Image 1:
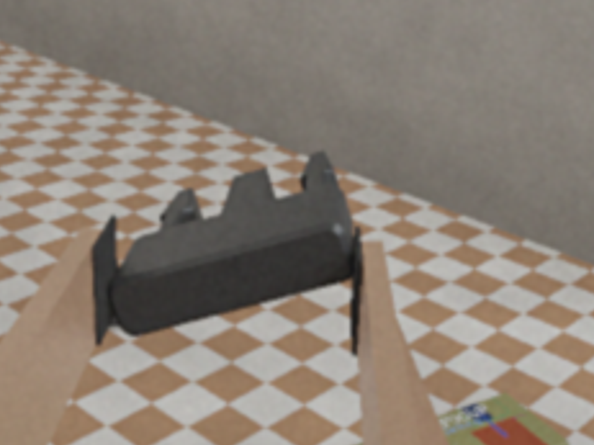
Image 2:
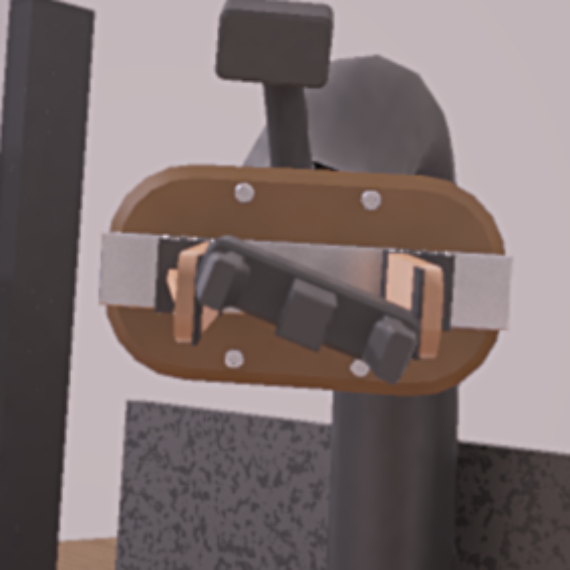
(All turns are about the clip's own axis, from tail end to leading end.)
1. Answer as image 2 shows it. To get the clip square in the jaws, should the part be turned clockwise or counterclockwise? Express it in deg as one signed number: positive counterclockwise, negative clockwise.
18.9

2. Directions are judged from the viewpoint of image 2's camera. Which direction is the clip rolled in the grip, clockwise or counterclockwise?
Clockwise

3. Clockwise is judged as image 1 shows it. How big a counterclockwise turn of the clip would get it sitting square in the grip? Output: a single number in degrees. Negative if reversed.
-18.9
